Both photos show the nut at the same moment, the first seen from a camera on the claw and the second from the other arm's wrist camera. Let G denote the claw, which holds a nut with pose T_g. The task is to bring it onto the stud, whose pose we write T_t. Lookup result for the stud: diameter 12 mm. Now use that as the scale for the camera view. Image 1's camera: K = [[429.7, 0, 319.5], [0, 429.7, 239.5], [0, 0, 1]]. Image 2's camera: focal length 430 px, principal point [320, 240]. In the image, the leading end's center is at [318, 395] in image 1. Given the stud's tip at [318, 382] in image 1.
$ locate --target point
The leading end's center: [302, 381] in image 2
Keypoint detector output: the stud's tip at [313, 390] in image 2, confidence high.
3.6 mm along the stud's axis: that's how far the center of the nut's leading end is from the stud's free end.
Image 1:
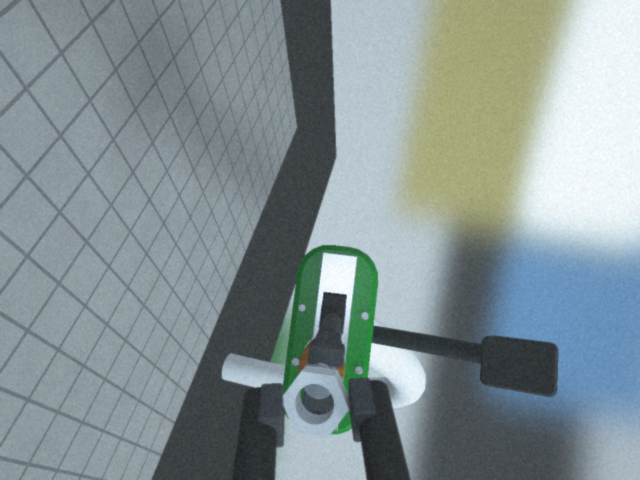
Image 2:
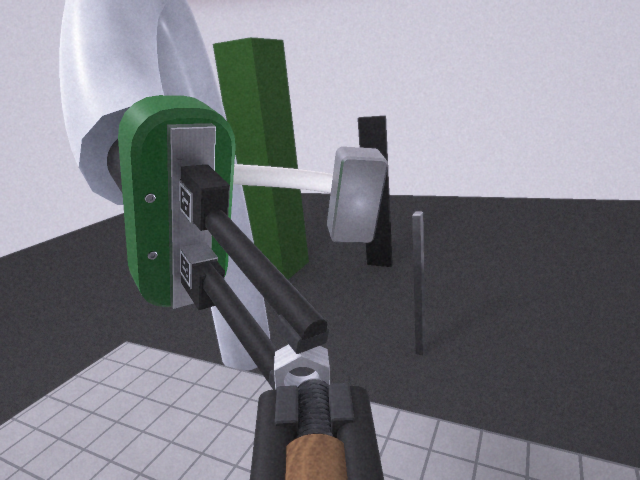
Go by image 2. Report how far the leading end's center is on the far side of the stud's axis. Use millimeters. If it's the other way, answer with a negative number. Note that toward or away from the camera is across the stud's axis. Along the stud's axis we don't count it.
-1
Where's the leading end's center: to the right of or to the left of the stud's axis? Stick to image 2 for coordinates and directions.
Left
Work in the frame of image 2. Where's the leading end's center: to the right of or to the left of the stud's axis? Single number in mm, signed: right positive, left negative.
-4
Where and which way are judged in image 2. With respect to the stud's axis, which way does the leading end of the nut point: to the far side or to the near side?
Near side
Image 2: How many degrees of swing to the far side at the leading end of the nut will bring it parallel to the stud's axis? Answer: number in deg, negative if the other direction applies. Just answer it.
5
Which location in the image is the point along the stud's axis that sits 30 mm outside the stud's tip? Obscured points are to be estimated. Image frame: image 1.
[313, 406]
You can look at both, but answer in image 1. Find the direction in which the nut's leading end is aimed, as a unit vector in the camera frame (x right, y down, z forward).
[0.12, 0.09, 0.99]
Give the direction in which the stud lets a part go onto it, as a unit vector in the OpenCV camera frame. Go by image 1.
[0.04, 0.10, 0.99]
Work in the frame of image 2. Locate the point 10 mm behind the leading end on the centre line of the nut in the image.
[301, 363]
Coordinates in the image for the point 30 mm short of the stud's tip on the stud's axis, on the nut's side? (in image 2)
[311, 333]
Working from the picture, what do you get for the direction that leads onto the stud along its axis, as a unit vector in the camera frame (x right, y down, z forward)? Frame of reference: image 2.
[0.04, 0.45, -0.89]
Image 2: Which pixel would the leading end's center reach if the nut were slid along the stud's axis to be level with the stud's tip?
[302, 389]
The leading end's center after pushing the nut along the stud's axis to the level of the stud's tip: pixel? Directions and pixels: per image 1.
[319, 393]
